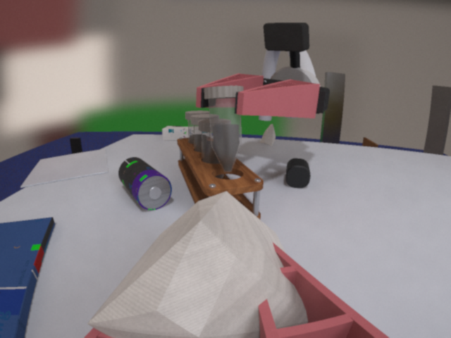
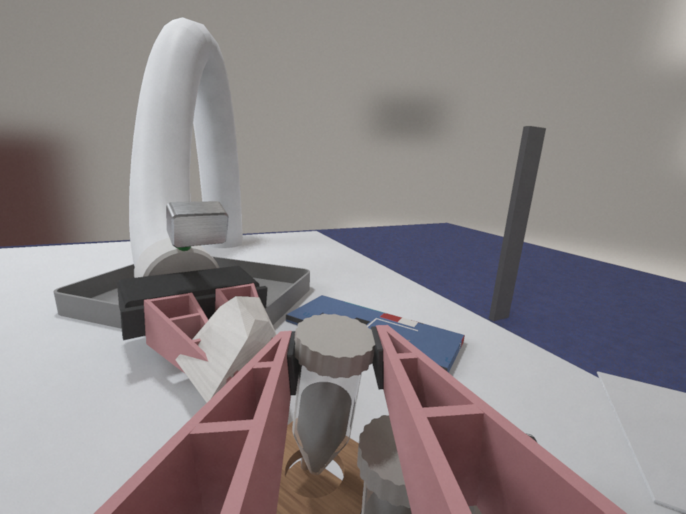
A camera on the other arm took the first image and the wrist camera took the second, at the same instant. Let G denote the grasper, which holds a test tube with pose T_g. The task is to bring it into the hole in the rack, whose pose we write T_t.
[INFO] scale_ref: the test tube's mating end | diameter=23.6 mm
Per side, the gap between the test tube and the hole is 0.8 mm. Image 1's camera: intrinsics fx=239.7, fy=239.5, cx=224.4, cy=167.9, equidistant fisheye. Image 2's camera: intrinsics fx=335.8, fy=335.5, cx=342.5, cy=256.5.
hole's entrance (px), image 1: (227, 173)
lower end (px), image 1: (227, 171)
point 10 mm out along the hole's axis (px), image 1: (227, 161)
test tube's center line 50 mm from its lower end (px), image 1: (224, 107)
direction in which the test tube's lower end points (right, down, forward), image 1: [0.05, 0.96, 0.26]
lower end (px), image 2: (315, 468)
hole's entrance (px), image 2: (314, 469)
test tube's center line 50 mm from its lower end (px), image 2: (330, 369)
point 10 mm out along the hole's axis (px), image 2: (315, 450)
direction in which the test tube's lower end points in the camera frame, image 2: [-0.14, 0.94, 0.30]
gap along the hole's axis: 1.5 mm
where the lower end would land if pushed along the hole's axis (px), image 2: (315, 471)
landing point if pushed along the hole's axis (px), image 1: (227, 172)
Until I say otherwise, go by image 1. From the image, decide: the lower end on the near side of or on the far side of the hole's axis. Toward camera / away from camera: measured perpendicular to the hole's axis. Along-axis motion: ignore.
far side
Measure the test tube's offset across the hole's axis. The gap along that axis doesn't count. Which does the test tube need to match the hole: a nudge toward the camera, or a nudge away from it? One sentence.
It needs a nudge toward the camera.
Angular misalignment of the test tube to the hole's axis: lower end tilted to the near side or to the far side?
near side
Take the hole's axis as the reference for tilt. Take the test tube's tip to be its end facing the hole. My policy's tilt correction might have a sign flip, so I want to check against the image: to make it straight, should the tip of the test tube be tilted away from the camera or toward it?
The tip should be tilted away from the camera.
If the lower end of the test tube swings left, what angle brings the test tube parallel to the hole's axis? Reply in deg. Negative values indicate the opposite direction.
3
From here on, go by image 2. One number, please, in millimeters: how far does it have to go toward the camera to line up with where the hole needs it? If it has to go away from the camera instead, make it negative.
-0.9 mm
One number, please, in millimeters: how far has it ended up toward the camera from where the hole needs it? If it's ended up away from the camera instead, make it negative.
+0.9 mm
